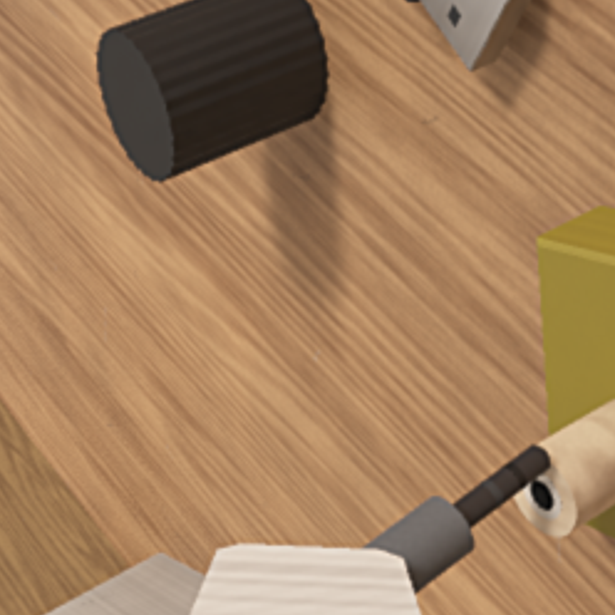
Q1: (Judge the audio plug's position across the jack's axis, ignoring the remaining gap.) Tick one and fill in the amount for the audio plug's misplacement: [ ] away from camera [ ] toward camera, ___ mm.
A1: Toward camera, 4.8 mm
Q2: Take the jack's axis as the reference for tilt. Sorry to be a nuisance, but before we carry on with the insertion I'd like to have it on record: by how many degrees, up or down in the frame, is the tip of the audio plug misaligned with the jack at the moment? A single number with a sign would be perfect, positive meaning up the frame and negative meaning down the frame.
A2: +5.7°
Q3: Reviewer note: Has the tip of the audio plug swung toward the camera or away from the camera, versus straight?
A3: The tip has swung 6.7° toward the camera.
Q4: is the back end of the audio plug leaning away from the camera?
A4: yes
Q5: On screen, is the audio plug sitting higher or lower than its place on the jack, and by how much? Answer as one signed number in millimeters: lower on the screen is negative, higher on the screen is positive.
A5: +4.0 mm
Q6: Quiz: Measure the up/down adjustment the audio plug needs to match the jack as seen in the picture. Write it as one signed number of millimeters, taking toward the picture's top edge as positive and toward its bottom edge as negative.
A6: -4.0 mm
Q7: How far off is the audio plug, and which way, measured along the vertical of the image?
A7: 4.0 mm toward the top
